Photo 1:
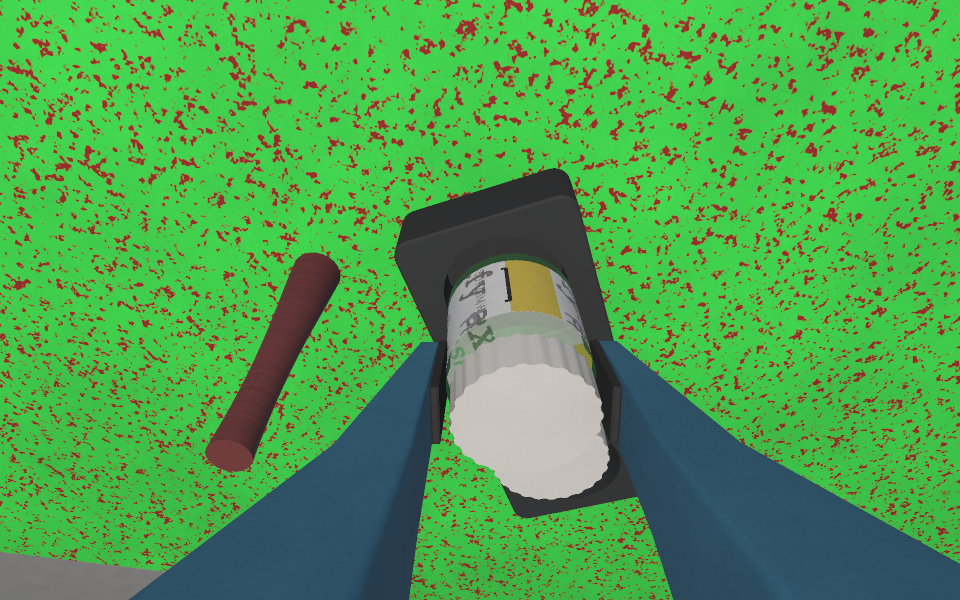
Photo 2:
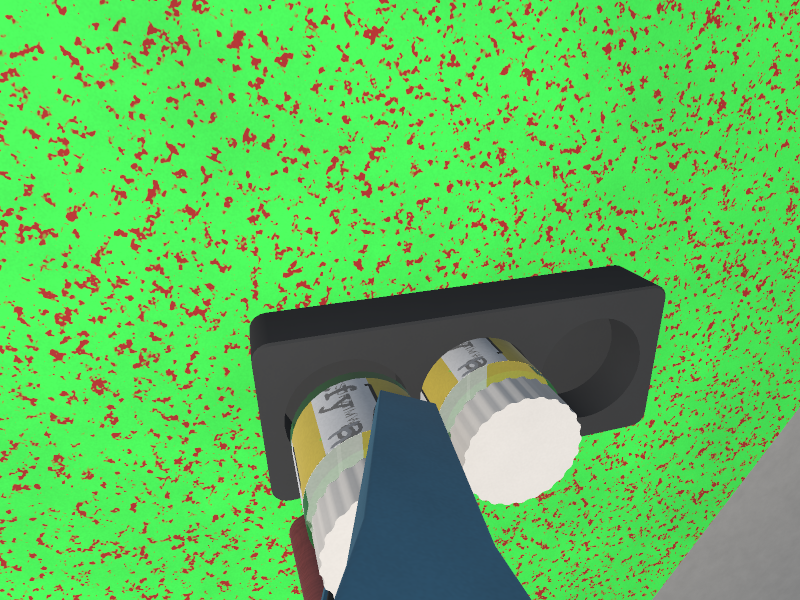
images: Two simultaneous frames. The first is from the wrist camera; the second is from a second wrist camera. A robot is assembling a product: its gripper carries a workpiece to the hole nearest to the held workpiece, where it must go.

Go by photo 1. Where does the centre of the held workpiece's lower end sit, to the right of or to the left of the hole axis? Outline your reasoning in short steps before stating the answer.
Leading end at (510, 305), hole at (506, 292)
Gap along the axis ≈ 8.1 mm
Pushed straight in, it lands at (509, 292)
Its miss has a component of 3.7 px to the right
Scale that way ≈ 2.85 px/mm
Offset = 3.7 / 2.85 = 1.3 mm
Answer: Right
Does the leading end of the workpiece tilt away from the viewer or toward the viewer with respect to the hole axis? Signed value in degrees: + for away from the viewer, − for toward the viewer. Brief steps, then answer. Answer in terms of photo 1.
If it were straight, the workpiece would be seen about 34° from end-on
It's seen about 35° from end-on
Its rear end leans 35 - 34 = 1° away from the viewer, so its leading end points toward the viewer
Answer: -1
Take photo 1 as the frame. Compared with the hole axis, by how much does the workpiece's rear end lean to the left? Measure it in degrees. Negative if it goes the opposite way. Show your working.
Leading end at (510, 305)
50 mm back along its center line: (524, 410)
If it were straight, that would be at (517, 409)
The difference has a component of 7.0 px to the right
At about 3.75 px/mm, that's 7.0 / 3.75 = 1.9 mm
Its rear end leans asin(1.9 / 50) = 2° that way, so its leading end points to the left
Answer: -2
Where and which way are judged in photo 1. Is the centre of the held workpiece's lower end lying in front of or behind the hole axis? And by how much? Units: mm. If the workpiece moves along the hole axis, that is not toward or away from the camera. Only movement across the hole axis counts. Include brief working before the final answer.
Photo 1: leading end at (510, 305), hole at (506, 292)
Photo 2: leading end at (353, 425), hole at (348, 415)
Let g be the gap along the axis, d the offset away from photo 1's camera, and s the offset to the right in photo 1
s ≈ 1.3 mm
In photo 1 it looks 4.4 mm out along the axis: 0.54 g + 0.84 d = 4.4
In photo 2 it looks 0.5 mm across the axis (right is positive): 0.9 d + 0.43 s = 0.5
Solving: g = 8.3 mm, d = -0.1 mm
Answer: 0.1 mm in front
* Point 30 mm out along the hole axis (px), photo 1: (509, 345)
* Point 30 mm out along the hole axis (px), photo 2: (367, 471)
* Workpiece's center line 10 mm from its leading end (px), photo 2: (360, 443)
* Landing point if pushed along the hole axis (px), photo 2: (349, 412)
